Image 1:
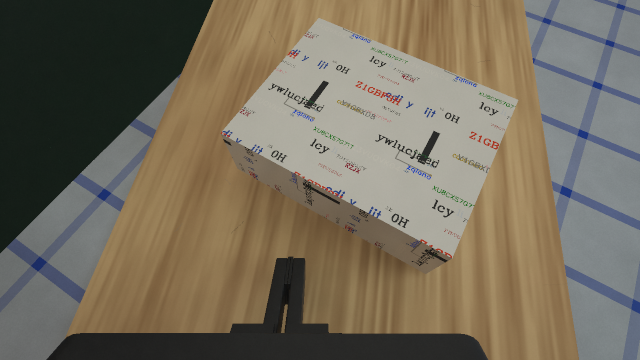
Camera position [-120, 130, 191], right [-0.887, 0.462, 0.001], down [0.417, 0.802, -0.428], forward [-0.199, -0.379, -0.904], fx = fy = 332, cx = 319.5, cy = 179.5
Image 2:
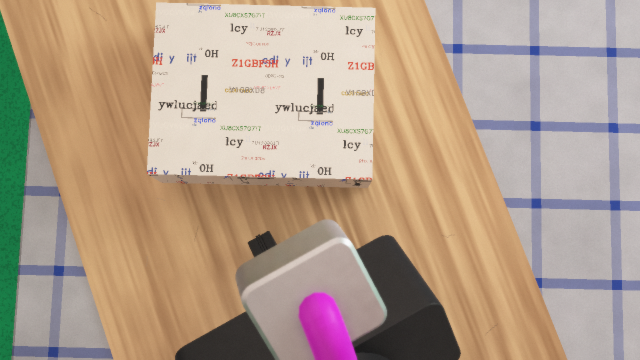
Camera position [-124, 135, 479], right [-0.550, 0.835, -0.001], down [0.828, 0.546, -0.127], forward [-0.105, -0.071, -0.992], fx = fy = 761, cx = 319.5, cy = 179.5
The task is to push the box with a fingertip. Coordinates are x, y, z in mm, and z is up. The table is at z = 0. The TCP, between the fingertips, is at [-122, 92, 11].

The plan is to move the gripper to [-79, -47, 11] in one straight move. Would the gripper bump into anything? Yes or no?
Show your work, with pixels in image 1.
Path of the gripper's tip: [291, 266] to [142, 108]
Height above the table: 11 mm to 11 mm
Nothing is in the way.
Answer: No
